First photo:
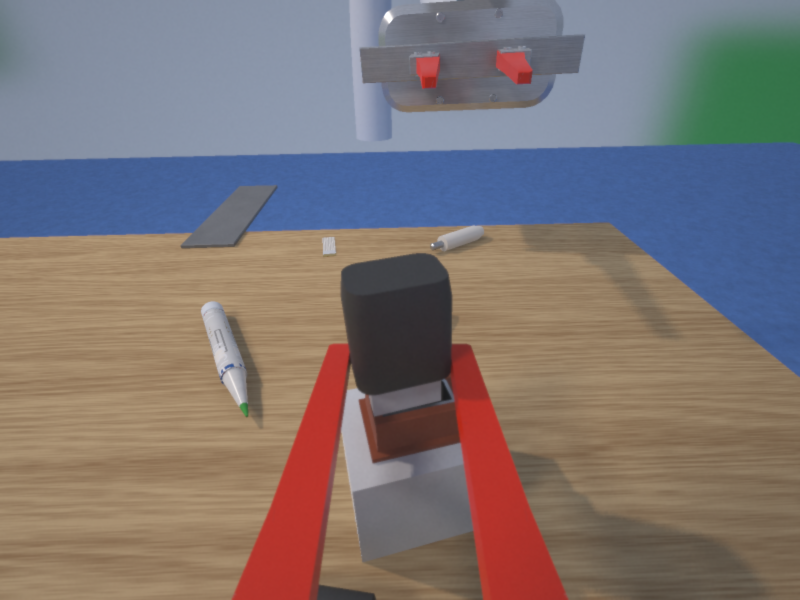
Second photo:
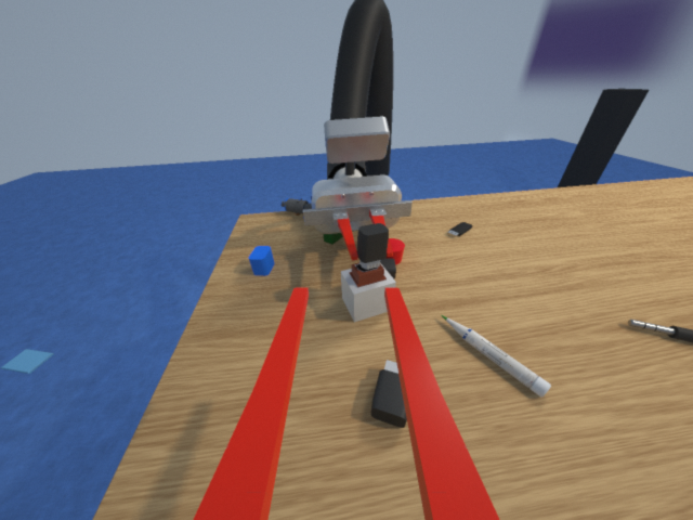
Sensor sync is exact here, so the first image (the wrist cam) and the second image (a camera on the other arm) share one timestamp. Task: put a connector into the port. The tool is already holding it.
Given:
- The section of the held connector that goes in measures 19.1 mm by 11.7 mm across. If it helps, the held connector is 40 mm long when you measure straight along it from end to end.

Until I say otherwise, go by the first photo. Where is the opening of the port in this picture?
(413, 391)
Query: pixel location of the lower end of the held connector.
(402, 394)
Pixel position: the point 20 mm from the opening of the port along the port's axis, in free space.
(413, 337)
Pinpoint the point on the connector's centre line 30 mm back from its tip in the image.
(396, 306)
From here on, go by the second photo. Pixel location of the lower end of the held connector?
(370, 264)
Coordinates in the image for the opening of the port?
(367, 266)
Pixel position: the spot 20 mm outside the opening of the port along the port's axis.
(368, 249)
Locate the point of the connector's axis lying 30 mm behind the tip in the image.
(372, 238)
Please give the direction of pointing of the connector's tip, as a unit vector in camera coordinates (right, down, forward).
[-0.01, 0.79, 0.61]
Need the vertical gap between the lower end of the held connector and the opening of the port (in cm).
0.06 cm
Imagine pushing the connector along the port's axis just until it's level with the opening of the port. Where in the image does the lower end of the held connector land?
(370, 265)
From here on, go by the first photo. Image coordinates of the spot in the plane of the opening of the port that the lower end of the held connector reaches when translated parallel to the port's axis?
(402, 395)
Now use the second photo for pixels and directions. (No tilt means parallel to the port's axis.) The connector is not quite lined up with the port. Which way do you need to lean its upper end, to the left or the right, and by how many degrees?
To the left, 3°
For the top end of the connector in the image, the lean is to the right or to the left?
right
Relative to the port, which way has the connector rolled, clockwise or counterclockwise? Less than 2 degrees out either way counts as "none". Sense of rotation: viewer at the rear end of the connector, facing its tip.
none
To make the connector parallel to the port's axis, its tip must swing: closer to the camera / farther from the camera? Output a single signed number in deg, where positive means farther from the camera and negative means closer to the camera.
-1
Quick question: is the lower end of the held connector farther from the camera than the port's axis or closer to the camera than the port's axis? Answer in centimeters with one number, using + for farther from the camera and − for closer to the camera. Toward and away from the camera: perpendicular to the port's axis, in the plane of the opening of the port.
+0.23
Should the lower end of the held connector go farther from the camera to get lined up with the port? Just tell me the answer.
no
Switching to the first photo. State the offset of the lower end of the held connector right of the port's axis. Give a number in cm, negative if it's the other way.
-0.32
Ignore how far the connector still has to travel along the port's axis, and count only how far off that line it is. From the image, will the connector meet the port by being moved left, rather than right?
No
